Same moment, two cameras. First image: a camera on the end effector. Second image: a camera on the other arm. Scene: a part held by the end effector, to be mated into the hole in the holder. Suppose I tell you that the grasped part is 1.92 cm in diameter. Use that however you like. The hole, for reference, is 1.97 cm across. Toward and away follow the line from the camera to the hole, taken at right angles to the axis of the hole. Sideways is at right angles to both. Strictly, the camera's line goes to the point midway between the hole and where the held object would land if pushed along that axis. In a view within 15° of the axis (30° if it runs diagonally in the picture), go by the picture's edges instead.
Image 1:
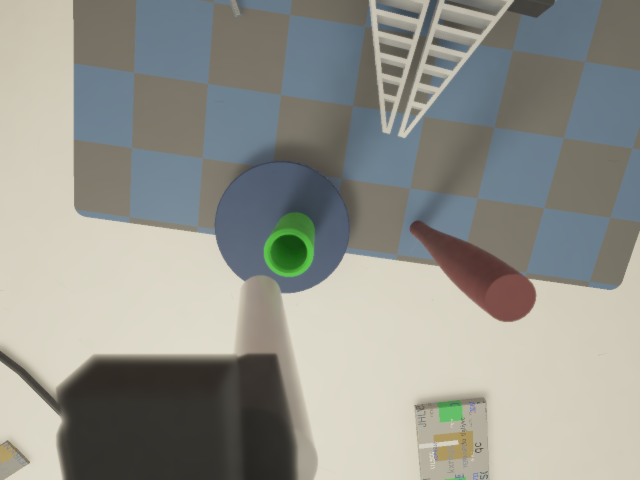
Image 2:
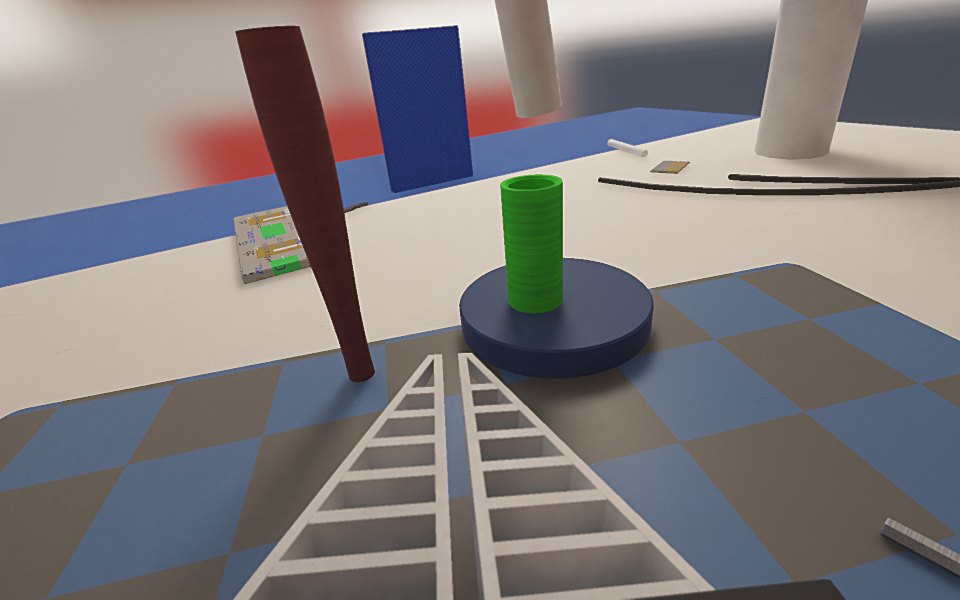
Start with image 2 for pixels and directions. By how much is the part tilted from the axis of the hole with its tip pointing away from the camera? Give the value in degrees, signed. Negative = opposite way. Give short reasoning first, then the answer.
If it were straight, the part would be seen about 83° from end-on
It's seen about 77° from end-on
Its back end leans 83 - 77 = 6° towards the camera, so its tip points away from the camera
Answer: 6
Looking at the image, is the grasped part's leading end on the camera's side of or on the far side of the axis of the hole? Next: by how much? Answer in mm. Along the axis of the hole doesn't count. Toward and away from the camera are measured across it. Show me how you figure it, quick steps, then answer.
Image 2: tip at [539, 110], hole at [531, 182]
Image 1: tip at [260, 295], hole at [288, 253]
Let g be the gap along the axis, d the offset away from image 2's camera, and s the offset to the right in image 2
s ≈ 4.3 mm
In image 2 it looks 29.1 mm out along the axis: 0.97 g + 0.26 d = 29.1
In image 1 it looks 22.6 mm out along the axis: 0.27 g + 0.95 d - 0.13 s = 22.6
Solving: g = 25.4 mm, d = 17.2 mm
Answer: Far side, 17.2 mm
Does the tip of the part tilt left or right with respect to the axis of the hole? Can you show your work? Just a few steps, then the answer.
Tip at [539, 110]
30 mm back along its center line: [525, 29]
If it were straight, that would be at [536, 27]
The difference has a component of 11.3 px left
At about 2.61 px/mm, that's 11.3 / 2.61 = 4.3 mm
Its back end leans asin(4.3 / 30) = 8° that way, so its tip points right
Answer: Right
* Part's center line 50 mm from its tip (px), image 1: [263, 345]
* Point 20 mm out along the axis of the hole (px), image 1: [285, 263]
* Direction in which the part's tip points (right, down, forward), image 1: [-0.17, -0.19, 0.97]
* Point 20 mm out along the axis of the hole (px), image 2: [529, 131]
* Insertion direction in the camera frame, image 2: [0.09, 0.87, 0.48]
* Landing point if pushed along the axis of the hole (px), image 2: [540, 171]
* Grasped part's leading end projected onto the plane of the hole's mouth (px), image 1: [267, 277]
